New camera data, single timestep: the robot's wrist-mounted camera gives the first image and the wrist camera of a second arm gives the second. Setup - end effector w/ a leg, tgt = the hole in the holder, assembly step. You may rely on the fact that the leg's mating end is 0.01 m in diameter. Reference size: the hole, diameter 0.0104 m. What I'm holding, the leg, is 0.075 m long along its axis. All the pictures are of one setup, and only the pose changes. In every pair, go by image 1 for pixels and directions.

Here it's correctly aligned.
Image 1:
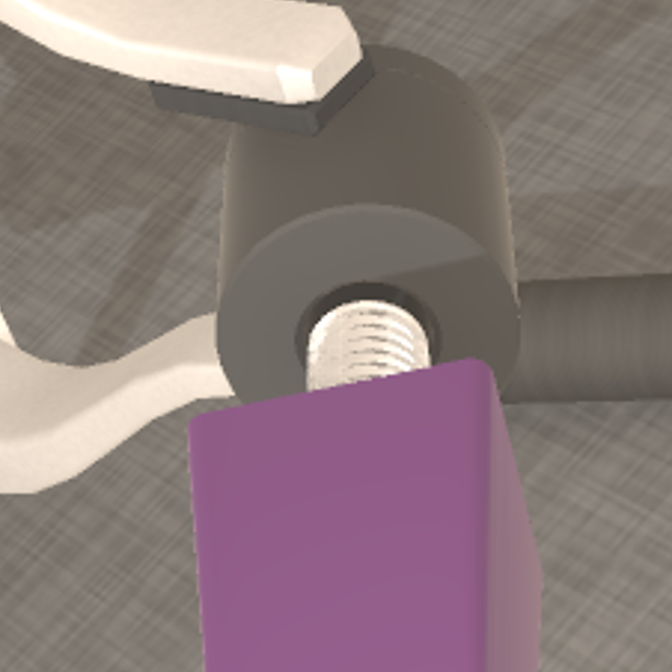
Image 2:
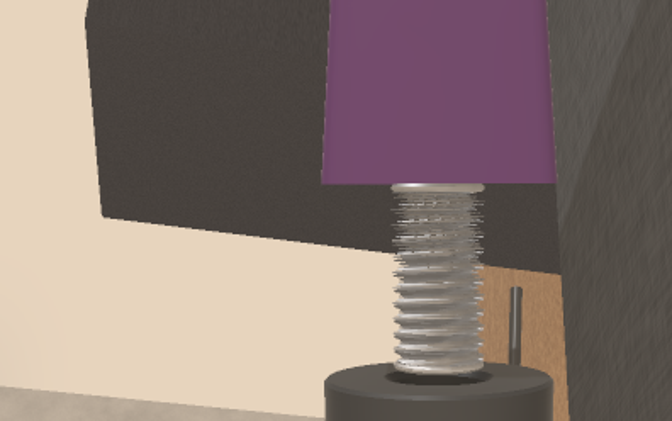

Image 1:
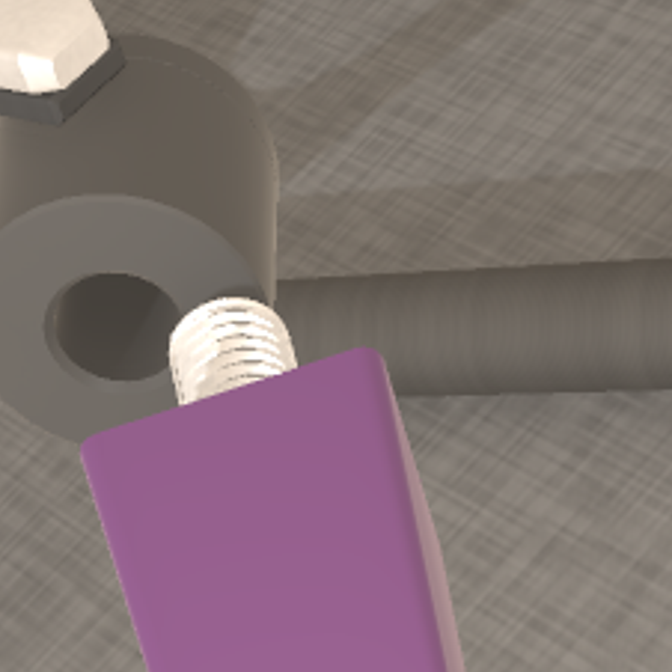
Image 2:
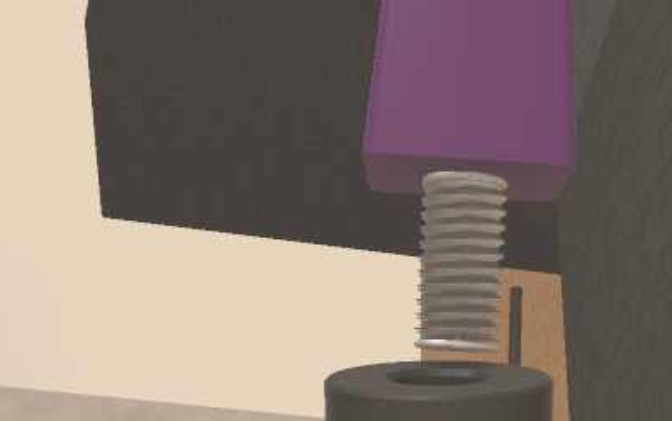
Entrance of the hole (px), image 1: [118, 334]
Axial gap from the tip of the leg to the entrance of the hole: 2 mm
